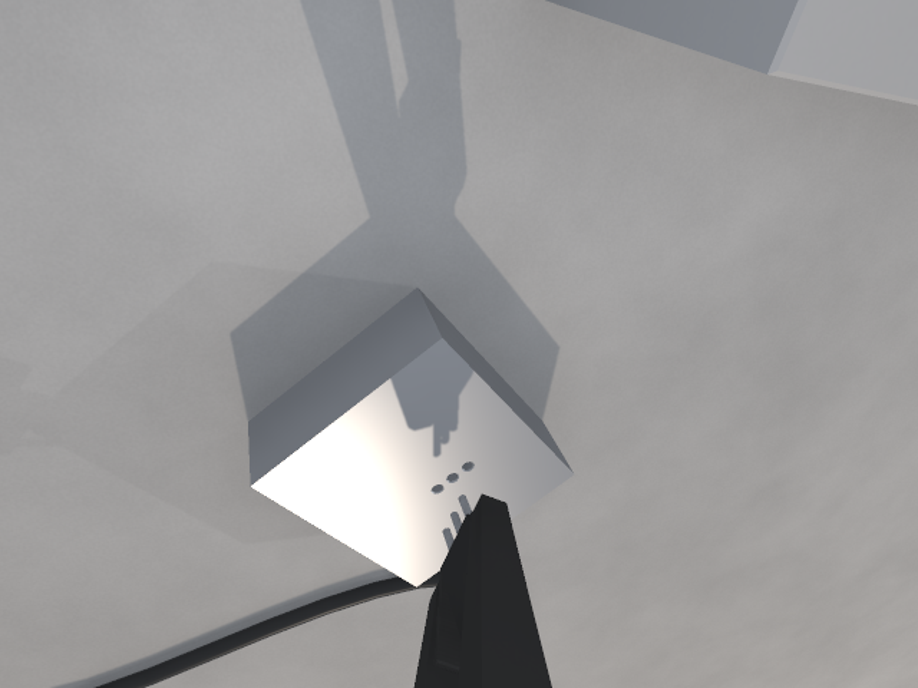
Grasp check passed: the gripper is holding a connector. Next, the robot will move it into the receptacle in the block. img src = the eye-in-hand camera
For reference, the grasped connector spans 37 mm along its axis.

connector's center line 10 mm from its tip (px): (464, 542)
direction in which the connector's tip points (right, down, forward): [-0.24, -0.40, 0.88]

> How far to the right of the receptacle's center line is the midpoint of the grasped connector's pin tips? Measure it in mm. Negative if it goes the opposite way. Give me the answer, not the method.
-3

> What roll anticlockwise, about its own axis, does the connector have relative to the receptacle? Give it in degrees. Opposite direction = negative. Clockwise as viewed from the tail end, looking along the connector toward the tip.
29.0

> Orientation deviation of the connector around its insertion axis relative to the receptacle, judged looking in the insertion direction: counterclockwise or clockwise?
counterclockwise
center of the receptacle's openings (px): (452, 478)
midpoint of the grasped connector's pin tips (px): (454, 514)
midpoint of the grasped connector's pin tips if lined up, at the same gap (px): (465, 511)
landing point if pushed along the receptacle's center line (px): (442, 481)

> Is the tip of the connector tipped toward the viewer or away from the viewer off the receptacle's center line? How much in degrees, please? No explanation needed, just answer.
away, 10.1°

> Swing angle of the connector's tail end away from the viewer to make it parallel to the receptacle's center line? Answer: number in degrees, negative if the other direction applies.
10.1
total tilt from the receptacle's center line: 10.1°
